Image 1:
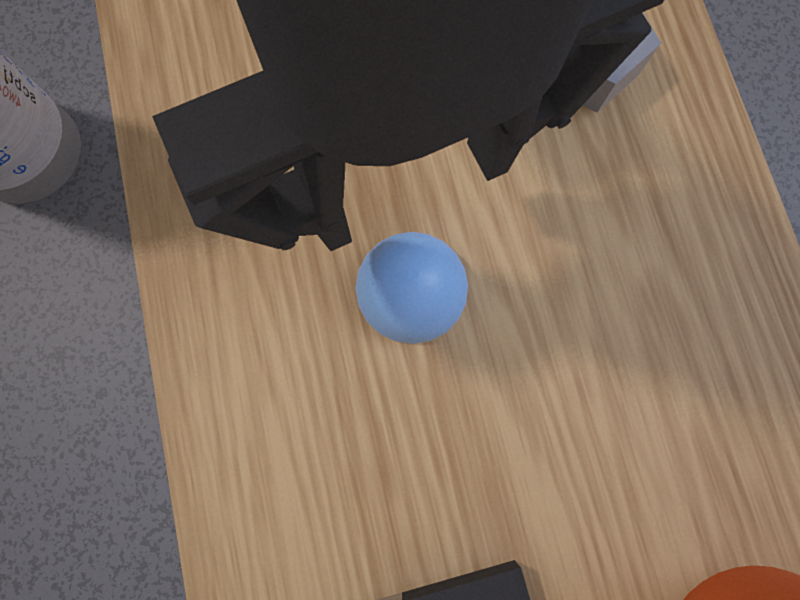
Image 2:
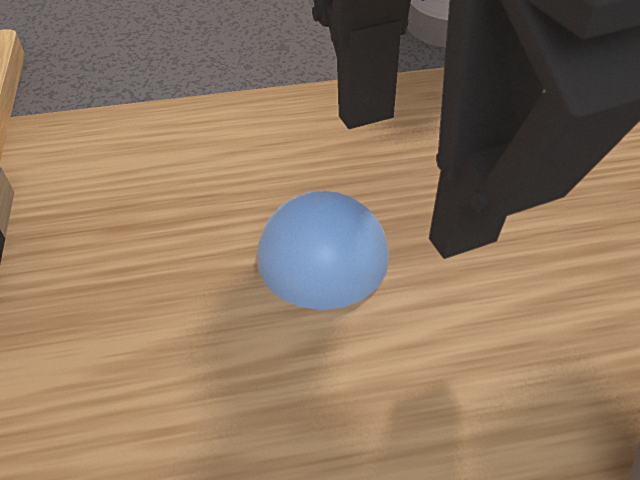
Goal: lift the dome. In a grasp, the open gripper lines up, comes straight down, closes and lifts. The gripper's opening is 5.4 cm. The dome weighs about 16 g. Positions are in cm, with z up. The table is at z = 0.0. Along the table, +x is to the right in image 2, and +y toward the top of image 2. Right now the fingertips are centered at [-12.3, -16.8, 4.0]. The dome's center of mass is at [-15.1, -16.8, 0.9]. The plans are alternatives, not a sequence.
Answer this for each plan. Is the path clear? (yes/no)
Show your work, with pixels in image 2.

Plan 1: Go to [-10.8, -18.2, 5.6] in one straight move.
Path of the gripper's tip: [409, 171] to [476, 157]
Height above the table: 4.0 cm to 5.6 cm
Nothing is in the way.
Answer: yes

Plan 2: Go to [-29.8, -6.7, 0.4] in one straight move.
Path of the gripper's tip: [409, 171] to [8, 93]
Height above the table: 4.0 cm to 0.4 cm
After 18.3 cm, a finger hits the paintbrush at [9, 55].
Answer: no
